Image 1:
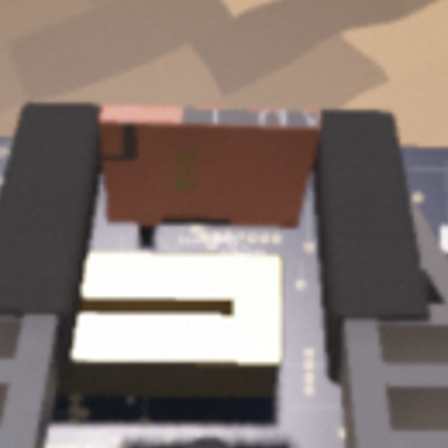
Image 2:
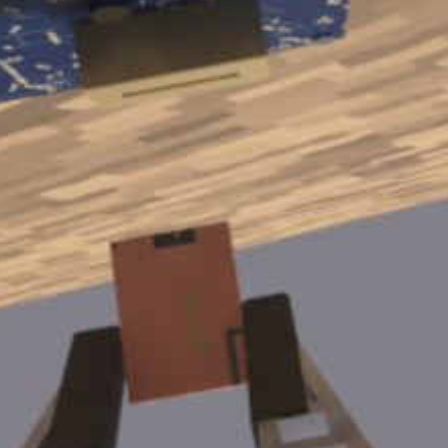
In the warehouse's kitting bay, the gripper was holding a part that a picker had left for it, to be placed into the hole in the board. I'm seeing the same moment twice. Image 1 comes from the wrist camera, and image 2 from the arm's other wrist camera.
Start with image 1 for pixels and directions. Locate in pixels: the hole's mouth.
[147, 306]
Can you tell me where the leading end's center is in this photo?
[203, 218]
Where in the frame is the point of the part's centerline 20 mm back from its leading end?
[208, 158]
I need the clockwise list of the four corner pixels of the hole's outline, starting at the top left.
[58, 294], [236, 297], [235, 317], [56, 314]
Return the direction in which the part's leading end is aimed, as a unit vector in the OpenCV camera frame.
[-0.11, 0.55, 0.83]
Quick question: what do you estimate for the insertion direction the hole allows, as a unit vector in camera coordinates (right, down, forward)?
[-0.10, 0.62, 0.78]
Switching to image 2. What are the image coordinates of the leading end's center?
[169, 232]
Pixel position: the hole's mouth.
[180, 85]
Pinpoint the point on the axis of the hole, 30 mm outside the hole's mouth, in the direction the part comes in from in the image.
[205, 226]
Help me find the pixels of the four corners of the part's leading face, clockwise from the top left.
[109, 241], [227, 220], [228, 222], [111, 243]
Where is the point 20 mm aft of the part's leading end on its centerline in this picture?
[183, 331]
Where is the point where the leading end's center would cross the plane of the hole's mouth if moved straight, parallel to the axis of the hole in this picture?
[146, 91]
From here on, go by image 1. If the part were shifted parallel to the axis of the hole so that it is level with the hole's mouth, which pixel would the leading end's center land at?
[198, 309]
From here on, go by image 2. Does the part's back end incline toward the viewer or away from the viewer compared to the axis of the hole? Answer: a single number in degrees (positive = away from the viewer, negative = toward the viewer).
-5
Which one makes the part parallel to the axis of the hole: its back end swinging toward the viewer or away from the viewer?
away
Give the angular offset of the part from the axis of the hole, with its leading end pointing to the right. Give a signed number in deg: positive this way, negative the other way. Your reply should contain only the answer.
1
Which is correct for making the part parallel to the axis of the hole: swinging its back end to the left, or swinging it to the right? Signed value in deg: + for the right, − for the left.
1
